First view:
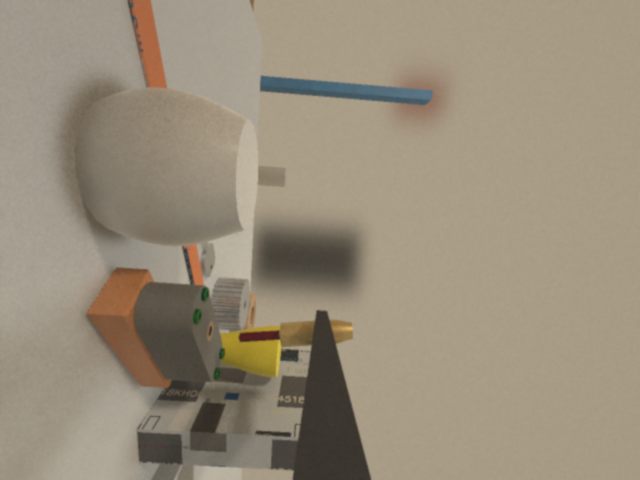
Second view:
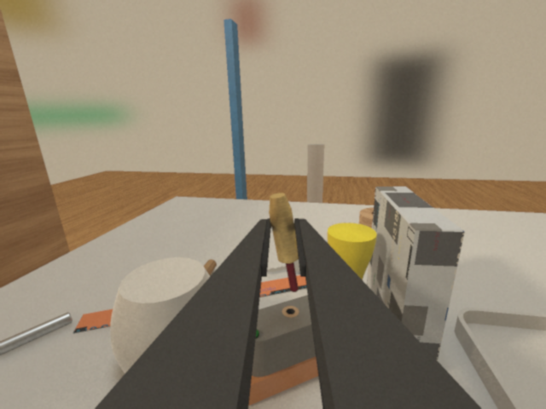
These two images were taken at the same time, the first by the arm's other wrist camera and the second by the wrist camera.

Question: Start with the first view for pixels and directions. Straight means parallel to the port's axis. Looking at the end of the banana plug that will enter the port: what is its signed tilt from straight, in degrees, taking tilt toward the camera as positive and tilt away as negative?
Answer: -5°
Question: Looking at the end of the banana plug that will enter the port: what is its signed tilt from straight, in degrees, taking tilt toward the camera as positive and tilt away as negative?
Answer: -5°
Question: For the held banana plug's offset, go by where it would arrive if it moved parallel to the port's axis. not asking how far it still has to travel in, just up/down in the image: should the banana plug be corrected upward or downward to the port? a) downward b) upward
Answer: b
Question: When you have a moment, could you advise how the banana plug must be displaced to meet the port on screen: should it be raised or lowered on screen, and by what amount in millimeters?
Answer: Raised, 2 mm
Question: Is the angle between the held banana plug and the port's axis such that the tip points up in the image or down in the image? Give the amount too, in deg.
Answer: Down, 7 degrees
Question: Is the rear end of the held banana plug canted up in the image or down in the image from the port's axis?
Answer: Up
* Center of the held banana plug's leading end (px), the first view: [239, 337]
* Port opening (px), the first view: [210, 331]
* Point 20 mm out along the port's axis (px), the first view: [257, 334]
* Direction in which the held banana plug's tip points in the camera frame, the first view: [-1.00, 0.07, 0.03]
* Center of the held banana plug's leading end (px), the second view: [294, 290]
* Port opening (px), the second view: [290, 311]
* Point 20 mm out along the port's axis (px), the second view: [290, 276]
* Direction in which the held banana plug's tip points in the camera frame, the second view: [0.18, 0.93, 0.31]
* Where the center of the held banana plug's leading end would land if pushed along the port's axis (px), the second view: [294, 312]
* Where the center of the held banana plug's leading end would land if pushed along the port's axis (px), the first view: [210, 335]
